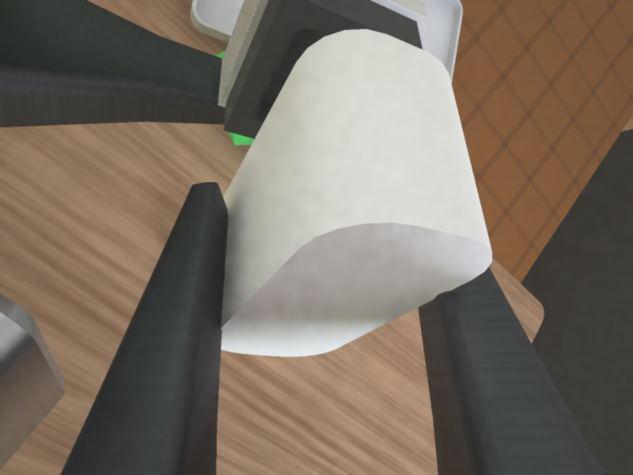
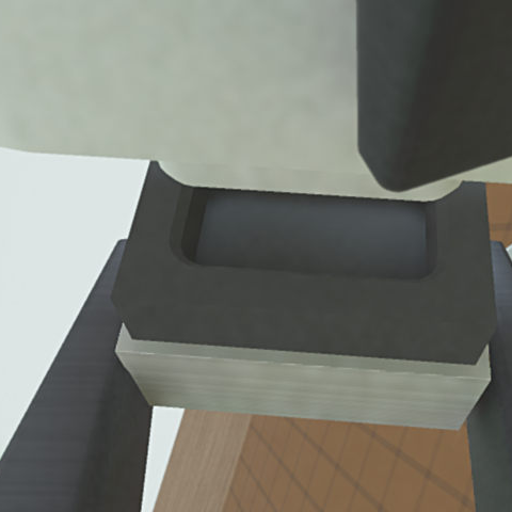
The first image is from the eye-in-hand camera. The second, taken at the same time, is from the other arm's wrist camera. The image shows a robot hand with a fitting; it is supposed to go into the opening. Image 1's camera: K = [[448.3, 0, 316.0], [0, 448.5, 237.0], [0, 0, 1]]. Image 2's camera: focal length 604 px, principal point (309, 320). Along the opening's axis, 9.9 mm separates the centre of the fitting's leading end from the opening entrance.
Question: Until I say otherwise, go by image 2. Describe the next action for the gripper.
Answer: It's lined up and straight, so push it straight in.
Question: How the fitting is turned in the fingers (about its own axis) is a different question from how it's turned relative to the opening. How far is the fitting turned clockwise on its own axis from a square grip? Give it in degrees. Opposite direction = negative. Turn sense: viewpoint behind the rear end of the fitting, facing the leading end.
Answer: 27.2
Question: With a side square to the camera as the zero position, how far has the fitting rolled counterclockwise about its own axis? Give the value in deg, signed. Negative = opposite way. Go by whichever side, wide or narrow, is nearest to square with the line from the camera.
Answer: -3.7
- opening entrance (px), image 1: (314, 94)
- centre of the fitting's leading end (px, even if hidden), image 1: (315, 131)
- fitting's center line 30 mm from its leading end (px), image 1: (321, 269)
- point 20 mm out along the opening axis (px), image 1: (317, 172)
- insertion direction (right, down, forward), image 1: [-0.03, -0.88, 0.47]
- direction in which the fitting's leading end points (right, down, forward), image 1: [-0.03, -0.88, 0.47]
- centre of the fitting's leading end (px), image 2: (315, 124)
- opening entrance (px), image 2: (313, 197)
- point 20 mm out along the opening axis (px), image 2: (316, 22)
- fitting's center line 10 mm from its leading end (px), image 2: (316, 23)
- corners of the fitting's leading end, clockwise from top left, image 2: (197, 58), (446, 72), (453, 202), (164, 184)
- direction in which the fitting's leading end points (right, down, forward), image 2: [-0.01, 0.50, 0.87]
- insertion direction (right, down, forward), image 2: [-0.01, 0.50, 0.87]
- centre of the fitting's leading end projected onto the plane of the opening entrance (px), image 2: (313, 197)
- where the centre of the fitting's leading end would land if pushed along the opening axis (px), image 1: (313, 94)
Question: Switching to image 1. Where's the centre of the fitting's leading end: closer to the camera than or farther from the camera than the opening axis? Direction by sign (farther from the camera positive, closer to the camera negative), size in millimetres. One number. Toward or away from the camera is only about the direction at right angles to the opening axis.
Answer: 0.0
